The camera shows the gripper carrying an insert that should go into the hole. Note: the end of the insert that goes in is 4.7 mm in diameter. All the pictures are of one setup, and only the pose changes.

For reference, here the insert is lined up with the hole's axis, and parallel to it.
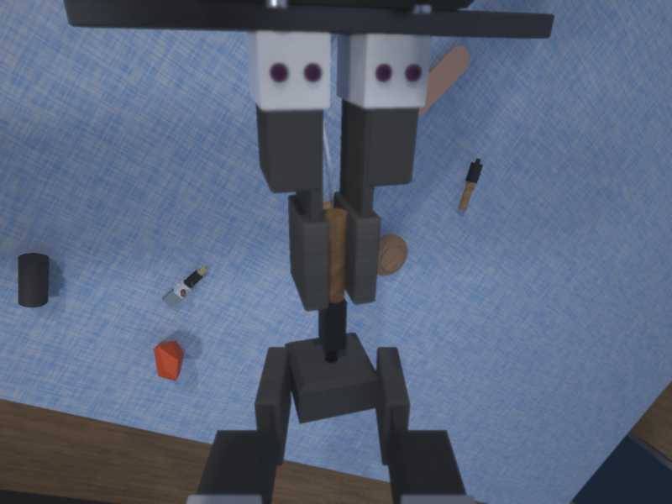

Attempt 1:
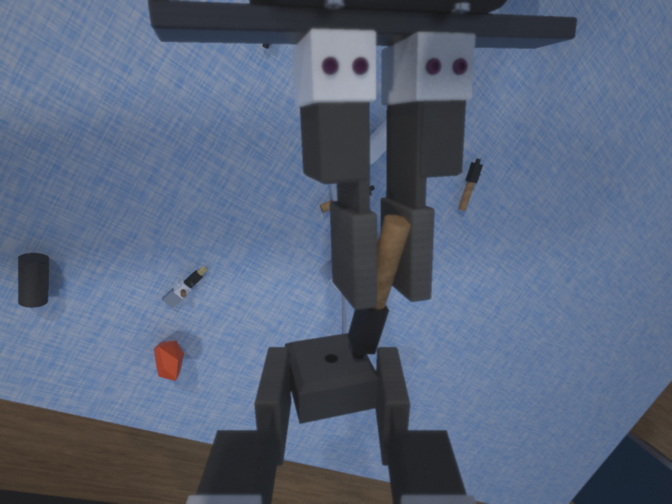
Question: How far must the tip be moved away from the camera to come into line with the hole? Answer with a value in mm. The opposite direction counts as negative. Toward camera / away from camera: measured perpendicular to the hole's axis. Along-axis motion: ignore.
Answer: 1

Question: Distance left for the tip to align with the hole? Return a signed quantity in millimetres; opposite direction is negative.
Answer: 10

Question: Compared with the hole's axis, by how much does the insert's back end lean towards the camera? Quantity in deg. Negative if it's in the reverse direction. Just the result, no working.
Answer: 2.2

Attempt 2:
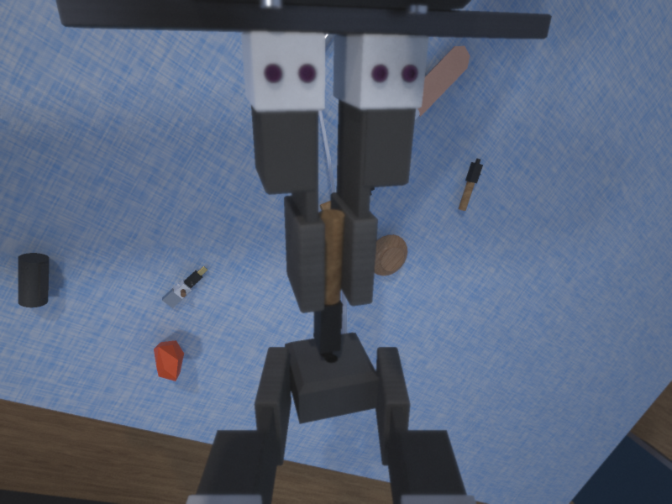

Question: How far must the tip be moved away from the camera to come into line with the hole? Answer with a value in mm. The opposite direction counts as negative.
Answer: 1

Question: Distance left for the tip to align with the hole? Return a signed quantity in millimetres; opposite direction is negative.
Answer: -2

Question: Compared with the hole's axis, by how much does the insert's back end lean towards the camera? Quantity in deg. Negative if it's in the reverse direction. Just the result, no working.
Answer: 0.3

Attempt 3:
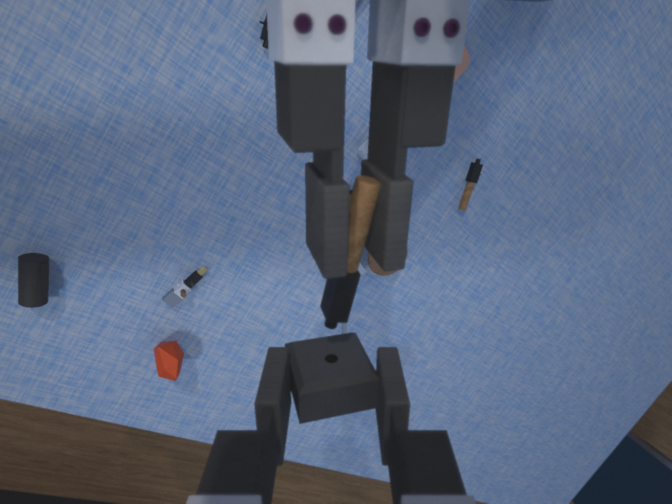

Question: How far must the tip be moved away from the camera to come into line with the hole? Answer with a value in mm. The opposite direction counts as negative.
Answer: -2

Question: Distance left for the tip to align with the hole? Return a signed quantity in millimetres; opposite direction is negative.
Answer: -1

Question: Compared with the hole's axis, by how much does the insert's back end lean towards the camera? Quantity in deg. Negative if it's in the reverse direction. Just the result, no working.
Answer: -1.5

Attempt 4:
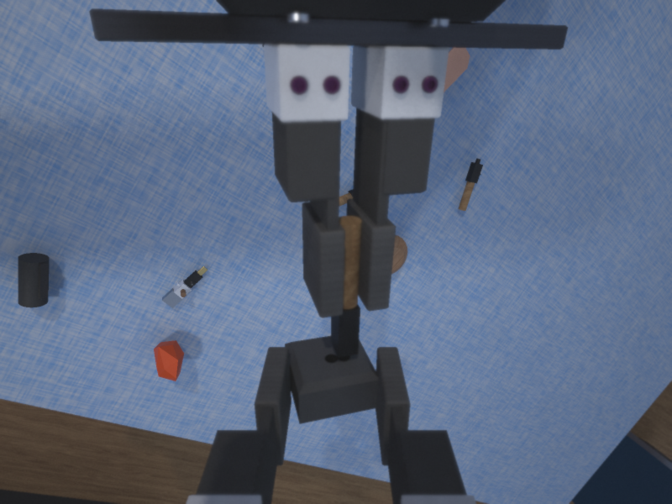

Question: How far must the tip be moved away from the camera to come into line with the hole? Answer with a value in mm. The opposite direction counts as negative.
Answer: -1

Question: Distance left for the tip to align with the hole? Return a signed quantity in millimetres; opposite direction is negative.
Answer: 5

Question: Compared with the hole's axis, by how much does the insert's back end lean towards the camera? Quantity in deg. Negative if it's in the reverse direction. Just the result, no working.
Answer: 0.0

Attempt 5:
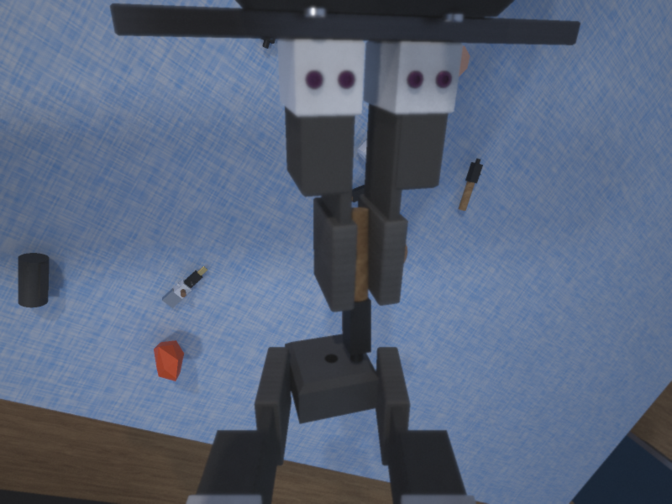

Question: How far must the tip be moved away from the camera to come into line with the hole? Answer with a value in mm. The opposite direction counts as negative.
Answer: 2

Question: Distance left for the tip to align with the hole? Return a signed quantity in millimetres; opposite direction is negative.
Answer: 9

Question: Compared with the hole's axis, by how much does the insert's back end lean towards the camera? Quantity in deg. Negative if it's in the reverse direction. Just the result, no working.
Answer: -10.5
